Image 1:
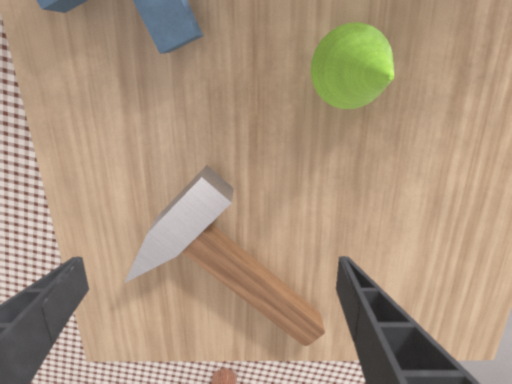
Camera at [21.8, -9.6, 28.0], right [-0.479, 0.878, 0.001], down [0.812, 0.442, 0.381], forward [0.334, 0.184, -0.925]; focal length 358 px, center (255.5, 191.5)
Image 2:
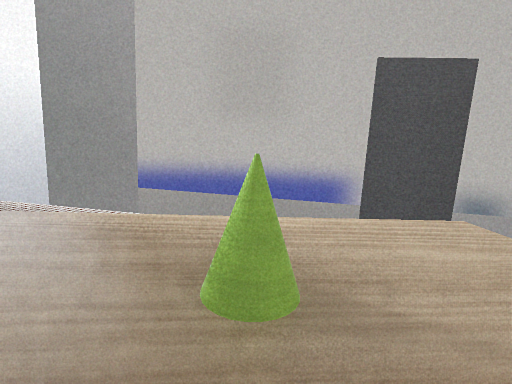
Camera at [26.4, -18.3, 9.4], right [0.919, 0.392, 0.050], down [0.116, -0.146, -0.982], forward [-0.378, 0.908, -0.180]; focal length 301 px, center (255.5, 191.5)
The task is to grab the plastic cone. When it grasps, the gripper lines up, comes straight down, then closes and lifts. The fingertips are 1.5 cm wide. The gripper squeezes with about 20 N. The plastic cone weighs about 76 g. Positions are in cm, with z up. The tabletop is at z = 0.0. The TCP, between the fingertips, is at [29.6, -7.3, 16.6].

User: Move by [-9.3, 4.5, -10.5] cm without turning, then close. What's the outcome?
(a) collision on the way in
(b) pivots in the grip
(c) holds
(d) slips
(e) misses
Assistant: c

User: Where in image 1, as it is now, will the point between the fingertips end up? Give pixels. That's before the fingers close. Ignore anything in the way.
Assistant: [371, 81]

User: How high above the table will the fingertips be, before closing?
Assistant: 6.1 cm

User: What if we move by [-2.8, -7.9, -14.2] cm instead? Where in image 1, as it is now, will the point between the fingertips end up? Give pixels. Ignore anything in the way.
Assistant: [148, 71]

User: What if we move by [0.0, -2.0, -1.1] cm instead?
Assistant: [170, 237]
